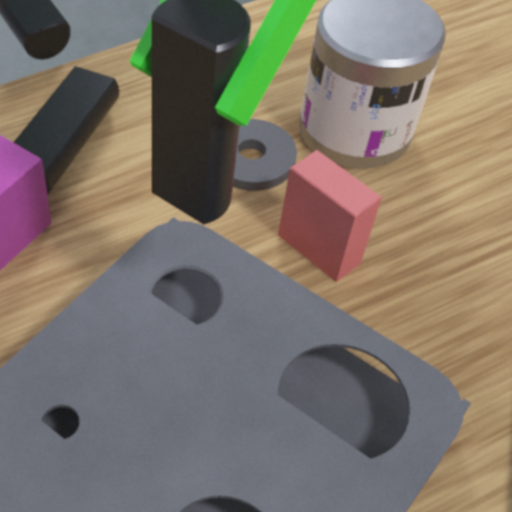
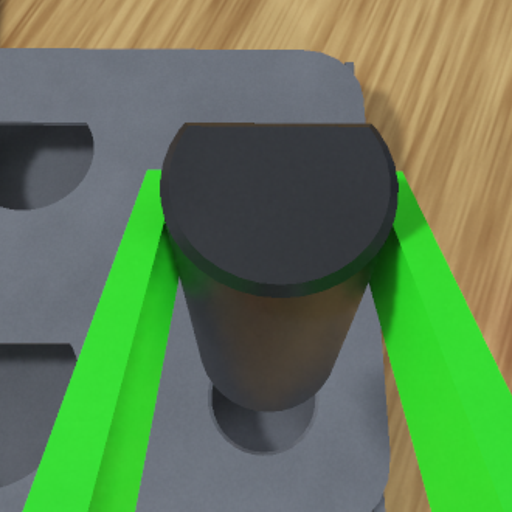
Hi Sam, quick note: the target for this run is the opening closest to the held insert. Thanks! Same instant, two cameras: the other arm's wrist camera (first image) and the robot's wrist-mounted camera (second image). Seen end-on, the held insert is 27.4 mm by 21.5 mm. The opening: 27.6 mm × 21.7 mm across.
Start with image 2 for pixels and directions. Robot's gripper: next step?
It's lined up and straight, so guide it straight in.
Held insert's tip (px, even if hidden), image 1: (191, 197)
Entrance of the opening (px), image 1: (186, 294)
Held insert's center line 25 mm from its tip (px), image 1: (194, 144)
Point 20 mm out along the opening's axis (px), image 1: (187, 264)
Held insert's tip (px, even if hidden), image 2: (268, 340)
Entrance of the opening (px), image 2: (263, 395)
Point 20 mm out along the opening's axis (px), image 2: (264, 379)
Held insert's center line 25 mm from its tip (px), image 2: (270, 303)
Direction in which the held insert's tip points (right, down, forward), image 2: [0.00, 0.48, 0.87]
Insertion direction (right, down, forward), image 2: [0.00, 0.48, 0.87]
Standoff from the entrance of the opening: 0.0575 m
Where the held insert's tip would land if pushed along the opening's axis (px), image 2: (264, 395)
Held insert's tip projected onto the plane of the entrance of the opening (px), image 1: (186, 294)
